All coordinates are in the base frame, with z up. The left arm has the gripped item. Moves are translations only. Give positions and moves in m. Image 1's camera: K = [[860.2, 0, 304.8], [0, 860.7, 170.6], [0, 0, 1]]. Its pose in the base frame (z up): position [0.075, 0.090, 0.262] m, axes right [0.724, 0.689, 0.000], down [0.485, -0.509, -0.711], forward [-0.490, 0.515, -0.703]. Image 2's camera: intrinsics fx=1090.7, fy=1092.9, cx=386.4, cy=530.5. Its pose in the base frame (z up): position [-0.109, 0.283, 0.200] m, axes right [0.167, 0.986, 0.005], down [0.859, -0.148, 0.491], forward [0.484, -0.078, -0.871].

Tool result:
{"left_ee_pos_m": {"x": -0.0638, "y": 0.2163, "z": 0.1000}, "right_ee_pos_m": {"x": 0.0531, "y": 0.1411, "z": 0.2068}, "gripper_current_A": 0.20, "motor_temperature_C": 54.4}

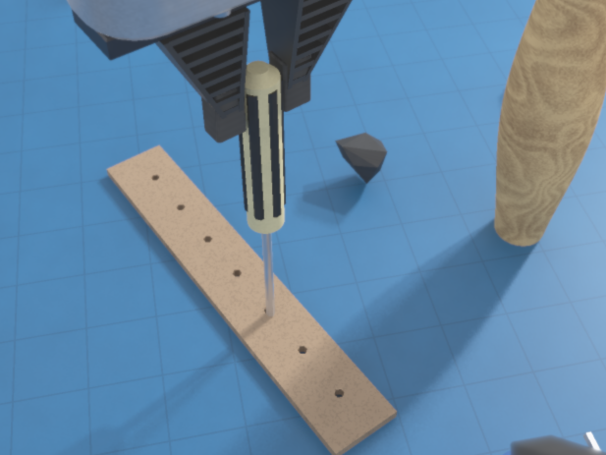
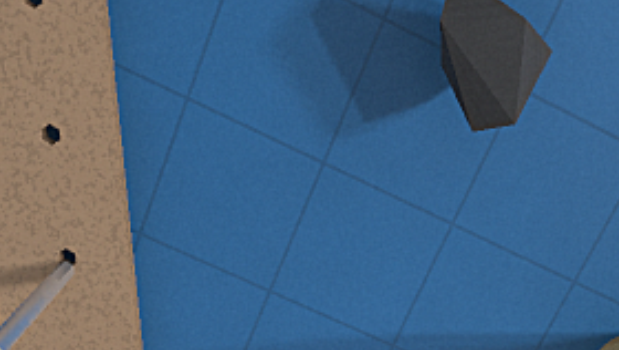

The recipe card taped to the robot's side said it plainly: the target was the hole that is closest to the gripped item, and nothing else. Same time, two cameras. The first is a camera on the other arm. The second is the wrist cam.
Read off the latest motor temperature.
54.4 C
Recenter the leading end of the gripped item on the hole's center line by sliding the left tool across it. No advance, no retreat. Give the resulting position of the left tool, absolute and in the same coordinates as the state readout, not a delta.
{"x": -0.0656, "y": 0.2169, "z": 0.1000}
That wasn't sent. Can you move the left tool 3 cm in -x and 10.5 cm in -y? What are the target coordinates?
{"x": -0.0938, "y": 0.1113, "z": 0.1000}
